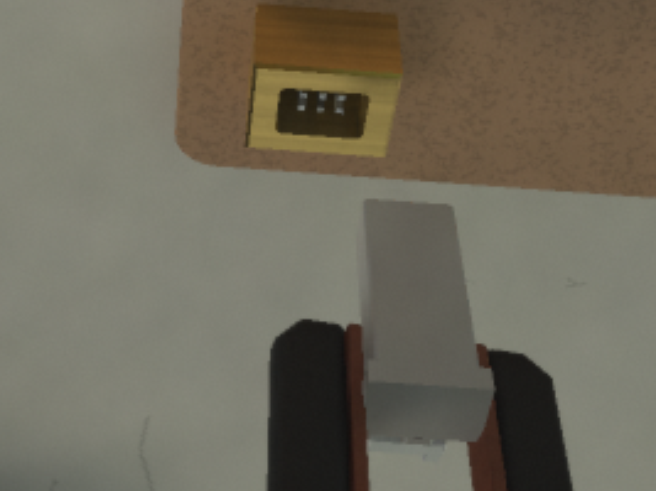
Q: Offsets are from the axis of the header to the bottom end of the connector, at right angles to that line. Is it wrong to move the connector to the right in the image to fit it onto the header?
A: Yes
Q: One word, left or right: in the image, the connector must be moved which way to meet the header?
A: left
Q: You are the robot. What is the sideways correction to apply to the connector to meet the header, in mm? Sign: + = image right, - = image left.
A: -8 mm
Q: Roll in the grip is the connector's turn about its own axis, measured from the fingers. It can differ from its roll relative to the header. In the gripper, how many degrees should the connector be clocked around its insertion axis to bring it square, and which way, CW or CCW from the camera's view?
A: 8° CW
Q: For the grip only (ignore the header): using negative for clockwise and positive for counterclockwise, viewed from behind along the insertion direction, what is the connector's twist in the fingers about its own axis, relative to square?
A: 8°
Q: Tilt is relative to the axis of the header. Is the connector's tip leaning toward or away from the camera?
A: It's leaning away from the camera.
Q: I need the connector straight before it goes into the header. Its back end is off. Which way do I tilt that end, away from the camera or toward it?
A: Away from the camera.
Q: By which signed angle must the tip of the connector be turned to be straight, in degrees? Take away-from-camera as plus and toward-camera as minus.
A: -5°
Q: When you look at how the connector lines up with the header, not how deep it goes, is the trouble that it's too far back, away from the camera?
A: Yes
